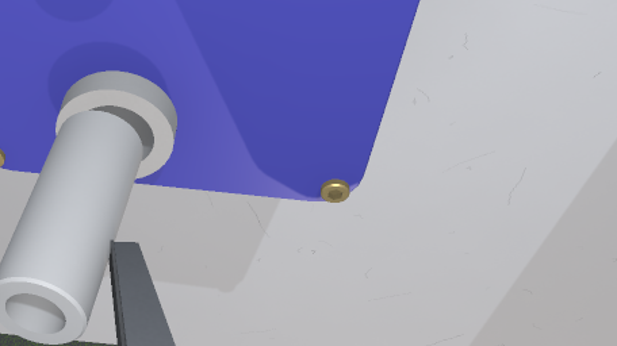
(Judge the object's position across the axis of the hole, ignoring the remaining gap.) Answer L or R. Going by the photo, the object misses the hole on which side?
L
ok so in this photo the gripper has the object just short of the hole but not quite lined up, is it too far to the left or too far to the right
too far to the left
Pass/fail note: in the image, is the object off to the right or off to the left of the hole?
Off to the left
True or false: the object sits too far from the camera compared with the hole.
False
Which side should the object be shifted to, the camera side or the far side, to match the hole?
The far side, 10.1 mm.
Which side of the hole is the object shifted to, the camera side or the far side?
The camera side, 10.1 mm.
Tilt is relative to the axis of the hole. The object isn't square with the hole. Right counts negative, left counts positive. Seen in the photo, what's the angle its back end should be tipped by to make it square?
-4°
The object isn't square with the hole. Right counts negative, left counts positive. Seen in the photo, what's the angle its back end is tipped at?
4°
